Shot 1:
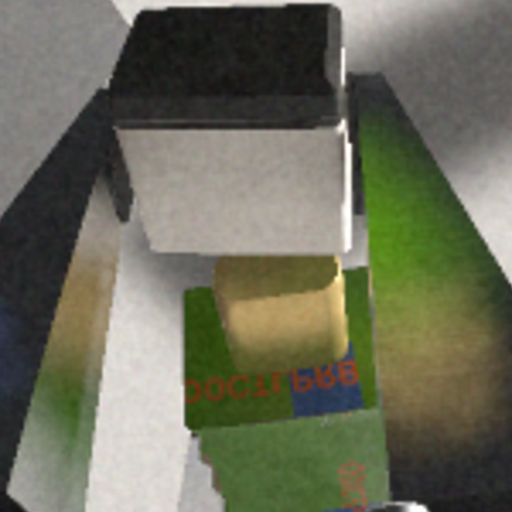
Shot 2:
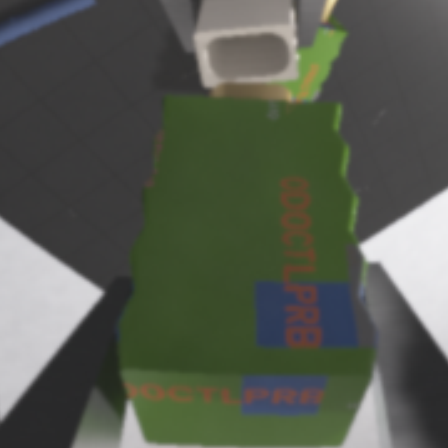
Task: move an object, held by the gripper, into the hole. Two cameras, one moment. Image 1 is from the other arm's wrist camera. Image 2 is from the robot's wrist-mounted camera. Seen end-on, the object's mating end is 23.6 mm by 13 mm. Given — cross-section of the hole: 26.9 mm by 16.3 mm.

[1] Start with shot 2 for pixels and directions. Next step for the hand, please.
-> Roll the object 9° anticlockwise, as seen from its rear end. Move the object 1.8 mm to the left and 2.2 mm nearer to the camera. Then guide it straight in.

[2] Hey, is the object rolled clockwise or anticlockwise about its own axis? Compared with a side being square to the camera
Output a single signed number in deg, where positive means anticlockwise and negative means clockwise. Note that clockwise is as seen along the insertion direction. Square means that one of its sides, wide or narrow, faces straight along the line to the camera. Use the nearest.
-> -1

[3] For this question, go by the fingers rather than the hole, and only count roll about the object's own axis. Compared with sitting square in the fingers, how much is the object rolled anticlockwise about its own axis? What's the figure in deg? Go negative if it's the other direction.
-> -9
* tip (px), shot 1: (275, 269)
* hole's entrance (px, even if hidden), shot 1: (253, 206)
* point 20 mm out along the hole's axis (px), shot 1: (266, 280)
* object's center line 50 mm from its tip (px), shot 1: (299, 402)
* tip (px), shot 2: (250, 99)
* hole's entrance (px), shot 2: (247, 56)
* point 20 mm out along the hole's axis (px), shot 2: (244, 93)
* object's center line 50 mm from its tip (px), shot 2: (247, 228)
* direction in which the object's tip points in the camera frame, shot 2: [-0.04, -0.65, 0.76]
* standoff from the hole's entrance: 20.1 mm
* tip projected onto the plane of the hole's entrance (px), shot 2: (252, 62)
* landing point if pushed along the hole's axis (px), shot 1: (263, 195)
